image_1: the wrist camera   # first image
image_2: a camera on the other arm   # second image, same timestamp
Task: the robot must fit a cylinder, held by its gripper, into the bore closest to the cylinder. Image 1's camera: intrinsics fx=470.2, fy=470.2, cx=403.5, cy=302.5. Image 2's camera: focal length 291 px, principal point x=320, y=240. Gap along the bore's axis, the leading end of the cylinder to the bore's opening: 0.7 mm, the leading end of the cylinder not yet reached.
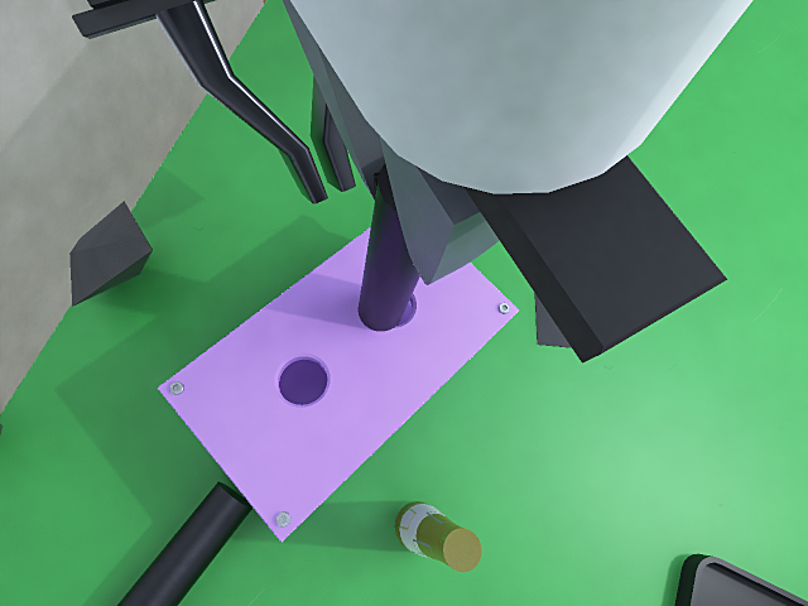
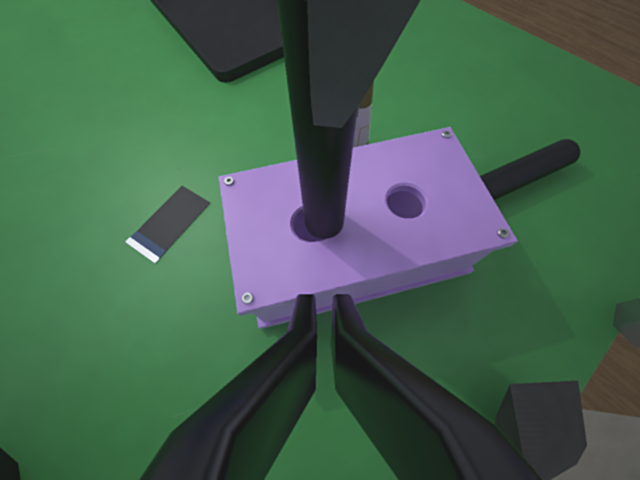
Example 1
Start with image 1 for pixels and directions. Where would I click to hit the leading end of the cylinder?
x=380, y=310

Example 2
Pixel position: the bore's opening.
x=391, y=304

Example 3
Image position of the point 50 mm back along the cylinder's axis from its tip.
x=394, y=263

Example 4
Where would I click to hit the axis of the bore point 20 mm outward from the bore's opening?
x=396, y=286

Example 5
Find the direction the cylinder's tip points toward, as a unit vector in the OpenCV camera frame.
[-0.14, 0.33, 0.93]

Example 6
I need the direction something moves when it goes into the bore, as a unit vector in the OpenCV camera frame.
[-0.12, 0.36, 0.93]

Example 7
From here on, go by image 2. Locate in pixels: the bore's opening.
x=312, y=222

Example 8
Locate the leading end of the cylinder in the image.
x=324, y=221

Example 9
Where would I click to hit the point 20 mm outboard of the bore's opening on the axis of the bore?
x=310, y=201

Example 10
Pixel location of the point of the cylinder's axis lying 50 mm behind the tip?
x=324, y=149

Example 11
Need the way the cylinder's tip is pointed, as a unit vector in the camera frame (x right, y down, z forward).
[0.01, 0.44, 0.90]

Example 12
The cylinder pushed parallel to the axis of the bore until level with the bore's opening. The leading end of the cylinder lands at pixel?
x=324, y=221

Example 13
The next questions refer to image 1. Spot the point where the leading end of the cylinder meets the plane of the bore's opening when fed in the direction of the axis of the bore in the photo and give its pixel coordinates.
x=380, y=310

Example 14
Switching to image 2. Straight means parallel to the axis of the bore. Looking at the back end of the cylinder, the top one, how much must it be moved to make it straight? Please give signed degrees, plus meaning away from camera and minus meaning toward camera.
-2°

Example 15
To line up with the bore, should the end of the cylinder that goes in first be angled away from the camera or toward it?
away

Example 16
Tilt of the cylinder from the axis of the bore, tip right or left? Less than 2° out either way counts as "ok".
ok

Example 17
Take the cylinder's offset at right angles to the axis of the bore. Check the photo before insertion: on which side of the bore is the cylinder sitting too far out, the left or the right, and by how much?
The right, 6 mm

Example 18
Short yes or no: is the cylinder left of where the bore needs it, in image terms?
No

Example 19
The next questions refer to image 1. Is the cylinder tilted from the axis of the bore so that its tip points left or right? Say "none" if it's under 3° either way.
none

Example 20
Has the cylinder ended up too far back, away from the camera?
No
